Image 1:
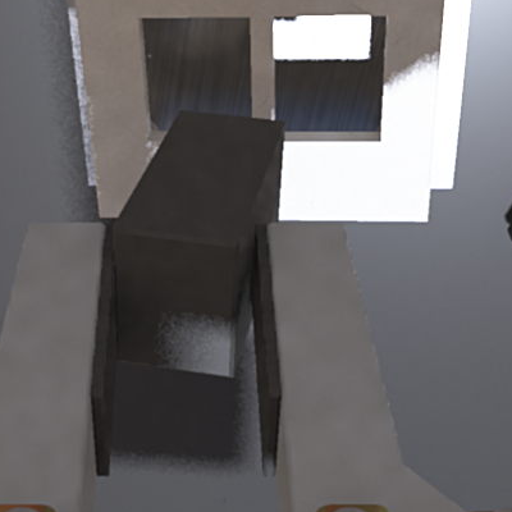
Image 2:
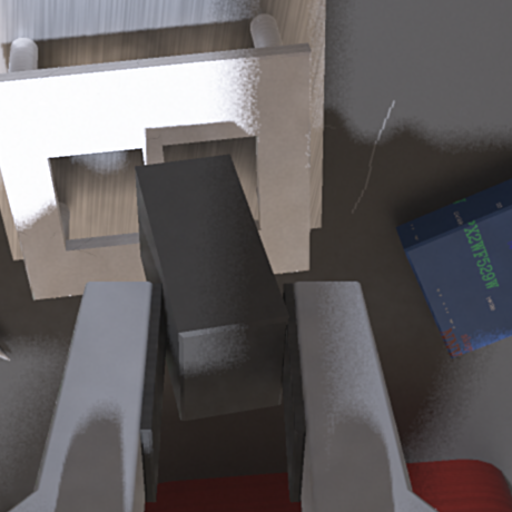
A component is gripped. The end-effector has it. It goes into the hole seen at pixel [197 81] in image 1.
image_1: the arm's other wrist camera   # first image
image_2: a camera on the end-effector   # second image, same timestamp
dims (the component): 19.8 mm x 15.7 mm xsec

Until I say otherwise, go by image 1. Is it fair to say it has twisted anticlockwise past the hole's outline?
No
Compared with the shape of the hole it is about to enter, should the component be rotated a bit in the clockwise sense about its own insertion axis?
No
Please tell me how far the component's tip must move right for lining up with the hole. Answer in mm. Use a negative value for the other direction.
-7.6
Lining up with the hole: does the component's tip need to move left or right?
left
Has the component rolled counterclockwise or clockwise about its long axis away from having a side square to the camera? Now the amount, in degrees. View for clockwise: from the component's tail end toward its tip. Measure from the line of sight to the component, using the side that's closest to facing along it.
counterclockwise, 19 deg
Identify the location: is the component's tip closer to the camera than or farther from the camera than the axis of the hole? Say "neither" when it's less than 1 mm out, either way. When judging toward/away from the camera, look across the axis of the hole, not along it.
farther
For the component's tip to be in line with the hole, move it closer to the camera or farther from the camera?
closer
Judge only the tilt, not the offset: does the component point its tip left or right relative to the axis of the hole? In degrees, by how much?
right, 7 deg
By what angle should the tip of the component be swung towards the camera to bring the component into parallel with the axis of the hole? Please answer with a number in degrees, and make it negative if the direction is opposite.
3
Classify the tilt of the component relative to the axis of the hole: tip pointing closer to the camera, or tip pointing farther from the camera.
farther
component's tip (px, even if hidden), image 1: (230, 175)
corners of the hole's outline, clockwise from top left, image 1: (138, 18), (250, 17), (252, 141), (148, 141)
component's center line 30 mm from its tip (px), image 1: (187, 274)
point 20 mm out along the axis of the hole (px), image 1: (183, 143)
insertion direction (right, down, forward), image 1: [0.10, -0.60, 0.80]
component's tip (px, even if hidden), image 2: (183, 205)
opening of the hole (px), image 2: (213, 189)
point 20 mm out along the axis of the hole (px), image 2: (224, 257)
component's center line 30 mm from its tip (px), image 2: (221, 334)
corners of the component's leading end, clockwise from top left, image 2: (137, 166), (226, 155), (224, 240), (142, 251)
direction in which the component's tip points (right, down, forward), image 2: [-0.22, -0.74, 0.64]
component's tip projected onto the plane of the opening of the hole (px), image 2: (176, 155)
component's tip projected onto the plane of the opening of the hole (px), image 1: (237, 128)
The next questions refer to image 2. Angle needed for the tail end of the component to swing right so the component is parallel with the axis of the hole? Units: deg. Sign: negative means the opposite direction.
-6
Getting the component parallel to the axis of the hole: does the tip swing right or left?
right
